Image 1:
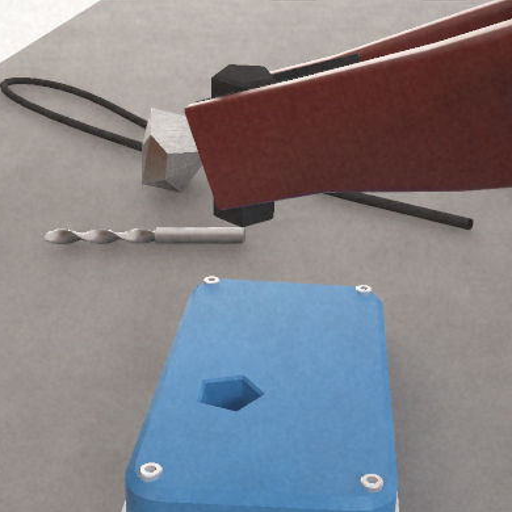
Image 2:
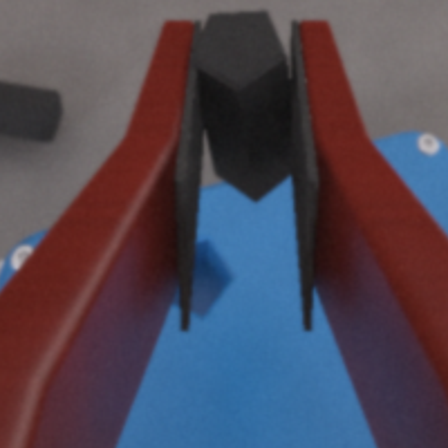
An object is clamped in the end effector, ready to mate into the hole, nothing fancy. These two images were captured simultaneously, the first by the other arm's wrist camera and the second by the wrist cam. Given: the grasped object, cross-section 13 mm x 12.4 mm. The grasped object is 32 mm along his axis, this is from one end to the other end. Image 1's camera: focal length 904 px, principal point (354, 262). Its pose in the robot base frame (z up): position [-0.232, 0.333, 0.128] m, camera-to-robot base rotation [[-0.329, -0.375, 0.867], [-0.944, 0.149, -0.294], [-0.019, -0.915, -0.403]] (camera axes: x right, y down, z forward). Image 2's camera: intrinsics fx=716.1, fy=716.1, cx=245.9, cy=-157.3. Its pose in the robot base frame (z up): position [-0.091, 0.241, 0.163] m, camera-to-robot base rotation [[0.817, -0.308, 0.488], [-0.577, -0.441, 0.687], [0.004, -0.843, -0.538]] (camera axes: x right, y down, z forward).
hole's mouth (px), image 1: (229, 392)
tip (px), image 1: (244, 214)
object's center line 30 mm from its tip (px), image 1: (244, 82)
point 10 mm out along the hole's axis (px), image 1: (229, 353)
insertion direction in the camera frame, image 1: [-0.07, 0.91, 0.40]
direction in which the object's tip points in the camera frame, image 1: [-0.07, 0.86, 0.51]
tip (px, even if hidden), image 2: (255, 162)
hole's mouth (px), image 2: (194, 274)
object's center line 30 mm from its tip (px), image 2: (238, 51)
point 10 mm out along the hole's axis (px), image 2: (193, 251)
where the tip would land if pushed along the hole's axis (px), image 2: (248, 267)
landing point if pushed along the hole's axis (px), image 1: (241, 368)

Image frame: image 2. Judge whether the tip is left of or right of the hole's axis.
right

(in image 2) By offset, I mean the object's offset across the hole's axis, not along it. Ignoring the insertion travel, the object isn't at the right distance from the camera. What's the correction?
Bring it closer to the camera.

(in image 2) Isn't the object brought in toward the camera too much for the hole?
No

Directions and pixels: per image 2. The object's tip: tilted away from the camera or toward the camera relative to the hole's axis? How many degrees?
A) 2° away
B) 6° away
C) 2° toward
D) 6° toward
A

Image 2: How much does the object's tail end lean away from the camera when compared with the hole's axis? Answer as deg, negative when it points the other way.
-2

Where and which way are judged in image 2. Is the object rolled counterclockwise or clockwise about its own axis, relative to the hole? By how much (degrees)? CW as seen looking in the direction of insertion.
clockwise, 16°

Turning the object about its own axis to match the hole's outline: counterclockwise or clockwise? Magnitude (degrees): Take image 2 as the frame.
counterclockwise, 16°

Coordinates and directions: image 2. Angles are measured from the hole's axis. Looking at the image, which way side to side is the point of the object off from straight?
Right

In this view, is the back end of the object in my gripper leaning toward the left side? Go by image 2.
Yes
